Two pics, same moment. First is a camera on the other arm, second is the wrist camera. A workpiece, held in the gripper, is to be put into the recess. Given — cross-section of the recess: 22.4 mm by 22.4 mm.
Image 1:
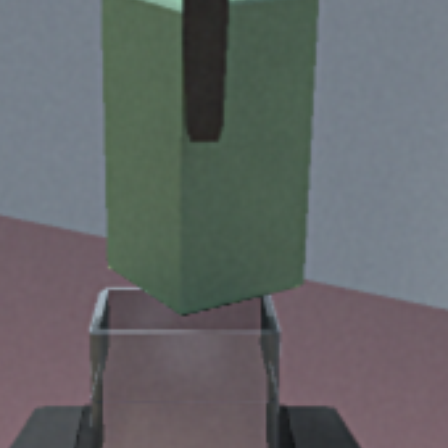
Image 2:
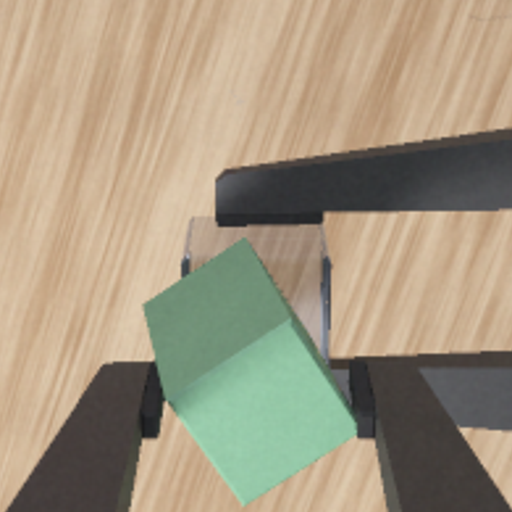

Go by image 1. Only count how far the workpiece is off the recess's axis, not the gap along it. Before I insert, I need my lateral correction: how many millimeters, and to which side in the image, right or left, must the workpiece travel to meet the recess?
3 mm, left
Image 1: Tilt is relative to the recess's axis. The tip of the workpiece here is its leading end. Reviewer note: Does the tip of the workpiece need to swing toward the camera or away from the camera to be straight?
The tip needs to swing 9.5° toward the camera.
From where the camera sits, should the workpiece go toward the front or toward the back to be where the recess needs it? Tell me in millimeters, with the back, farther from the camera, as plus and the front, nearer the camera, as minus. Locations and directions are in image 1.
-5 mm
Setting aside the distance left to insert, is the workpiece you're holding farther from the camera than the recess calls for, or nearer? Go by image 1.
Farther
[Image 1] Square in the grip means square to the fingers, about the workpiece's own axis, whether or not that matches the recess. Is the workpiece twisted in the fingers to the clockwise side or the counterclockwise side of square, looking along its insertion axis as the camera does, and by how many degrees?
the counterclockwise side, 31.7 degrees
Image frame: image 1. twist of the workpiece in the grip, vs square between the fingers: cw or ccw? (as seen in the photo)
ccw
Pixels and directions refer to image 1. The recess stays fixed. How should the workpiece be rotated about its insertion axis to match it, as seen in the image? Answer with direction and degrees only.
clockwise 31.7 degrees
